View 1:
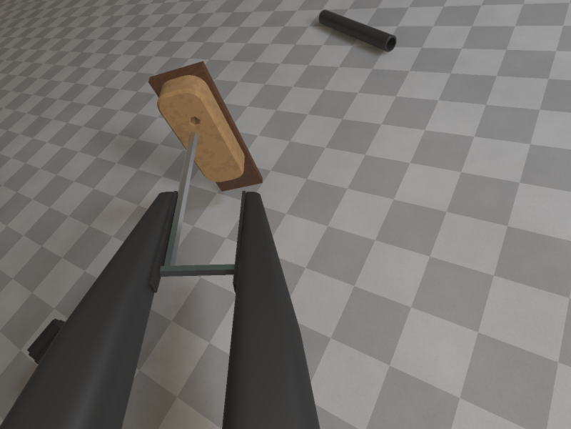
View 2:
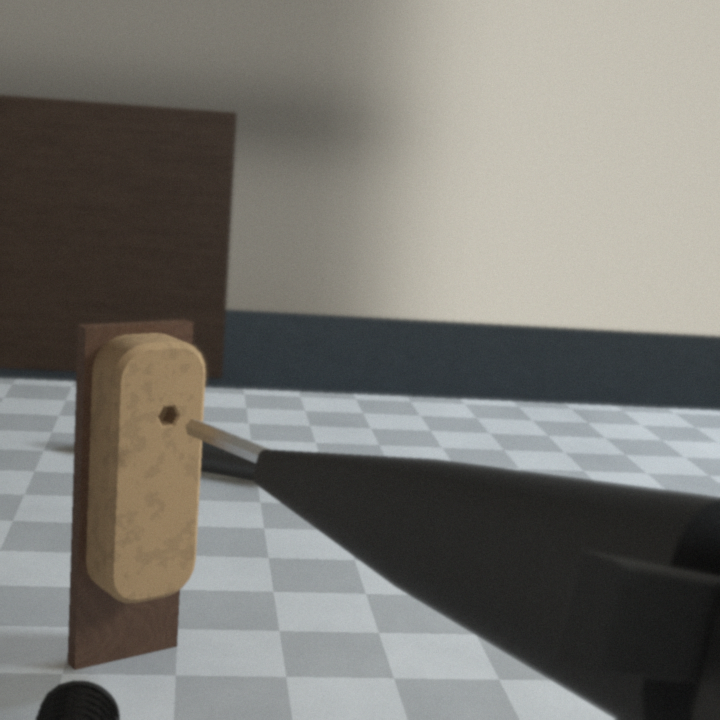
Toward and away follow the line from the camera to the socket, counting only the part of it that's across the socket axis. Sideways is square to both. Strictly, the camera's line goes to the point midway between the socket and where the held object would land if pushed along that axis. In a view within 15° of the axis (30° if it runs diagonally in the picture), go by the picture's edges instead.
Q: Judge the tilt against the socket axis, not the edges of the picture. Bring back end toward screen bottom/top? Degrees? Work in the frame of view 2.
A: Toward screen bottom, 2.2°

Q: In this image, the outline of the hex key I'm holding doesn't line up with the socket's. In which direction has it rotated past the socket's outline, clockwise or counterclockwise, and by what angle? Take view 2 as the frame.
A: Clockwise, 16.5°.

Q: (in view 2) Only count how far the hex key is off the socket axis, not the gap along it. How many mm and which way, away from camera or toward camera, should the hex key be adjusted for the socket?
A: 1 mm toward the camera.

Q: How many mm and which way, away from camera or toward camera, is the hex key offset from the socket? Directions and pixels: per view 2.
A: 1 mm away from the camera.
